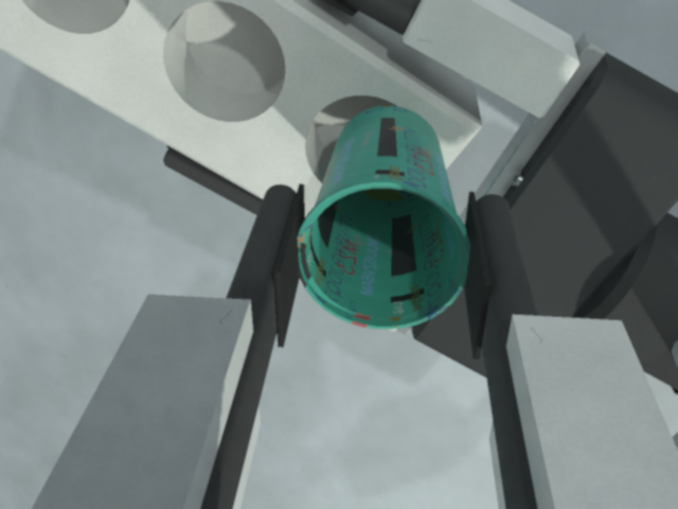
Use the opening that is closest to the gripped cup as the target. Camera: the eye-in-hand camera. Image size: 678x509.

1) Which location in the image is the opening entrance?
(362, 150)

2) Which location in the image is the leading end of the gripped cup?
(387, 155)

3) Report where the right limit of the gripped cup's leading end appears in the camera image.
(440, 161)

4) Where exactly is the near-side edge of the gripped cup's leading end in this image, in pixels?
(393, 105)

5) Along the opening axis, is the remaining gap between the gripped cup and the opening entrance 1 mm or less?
Yes

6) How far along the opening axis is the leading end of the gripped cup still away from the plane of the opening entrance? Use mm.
0.9 mm

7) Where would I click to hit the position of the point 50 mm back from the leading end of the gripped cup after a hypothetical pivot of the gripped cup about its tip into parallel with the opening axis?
(381, 241)

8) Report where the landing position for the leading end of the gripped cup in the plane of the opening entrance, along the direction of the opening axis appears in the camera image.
(387, 154)

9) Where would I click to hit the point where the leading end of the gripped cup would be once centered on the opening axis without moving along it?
(362, 151)

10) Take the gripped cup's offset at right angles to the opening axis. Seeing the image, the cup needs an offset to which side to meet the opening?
The left

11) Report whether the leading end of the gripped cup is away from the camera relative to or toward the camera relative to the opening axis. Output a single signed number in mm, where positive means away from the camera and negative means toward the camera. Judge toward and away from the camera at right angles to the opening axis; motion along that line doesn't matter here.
0.6

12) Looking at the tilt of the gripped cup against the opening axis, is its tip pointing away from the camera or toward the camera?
Away

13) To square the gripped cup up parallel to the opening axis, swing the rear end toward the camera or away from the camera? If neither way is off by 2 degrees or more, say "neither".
Away

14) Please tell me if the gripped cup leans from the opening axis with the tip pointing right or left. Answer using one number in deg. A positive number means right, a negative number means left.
-0.5
